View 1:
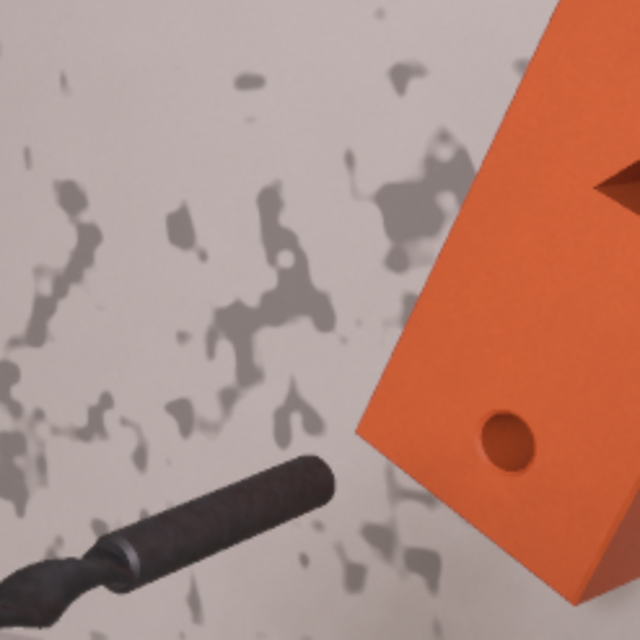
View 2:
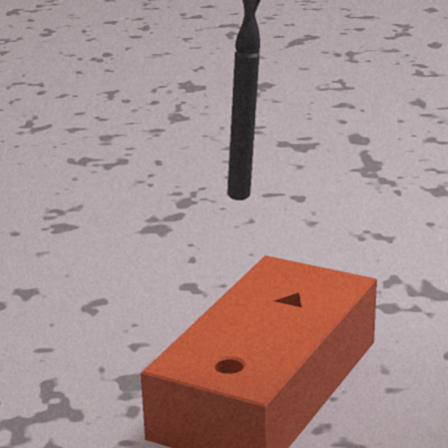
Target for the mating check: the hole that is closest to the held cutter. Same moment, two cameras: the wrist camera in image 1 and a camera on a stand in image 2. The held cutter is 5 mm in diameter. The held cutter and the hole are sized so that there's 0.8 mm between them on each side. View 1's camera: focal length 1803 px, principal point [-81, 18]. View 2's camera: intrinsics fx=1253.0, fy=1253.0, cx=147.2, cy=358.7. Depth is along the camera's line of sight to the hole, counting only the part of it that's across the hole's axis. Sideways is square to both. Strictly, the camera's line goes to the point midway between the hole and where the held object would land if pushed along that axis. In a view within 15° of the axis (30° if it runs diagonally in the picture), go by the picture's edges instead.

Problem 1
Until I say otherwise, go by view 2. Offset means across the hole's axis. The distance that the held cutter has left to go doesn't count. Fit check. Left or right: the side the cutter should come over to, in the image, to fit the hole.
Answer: Left
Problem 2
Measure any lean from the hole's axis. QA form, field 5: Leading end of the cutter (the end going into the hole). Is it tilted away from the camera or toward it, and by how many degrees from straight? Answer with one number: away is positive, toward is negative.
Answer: 2°
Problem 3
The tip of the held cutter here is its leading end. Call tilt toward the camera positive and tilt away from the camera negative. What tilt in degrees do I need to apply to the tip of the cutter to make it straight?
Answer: +2°
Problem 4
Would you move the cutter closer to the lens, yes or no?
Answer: Yes
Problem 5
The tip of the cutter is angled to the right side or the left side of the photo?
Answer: It is angled to the left side.
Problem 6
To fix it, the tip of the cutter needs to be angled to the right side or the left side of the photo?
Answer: It needs to be angled to the right side.
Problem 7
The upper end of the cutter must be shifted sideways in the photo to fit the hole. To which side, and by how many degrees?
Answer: Left, 4°
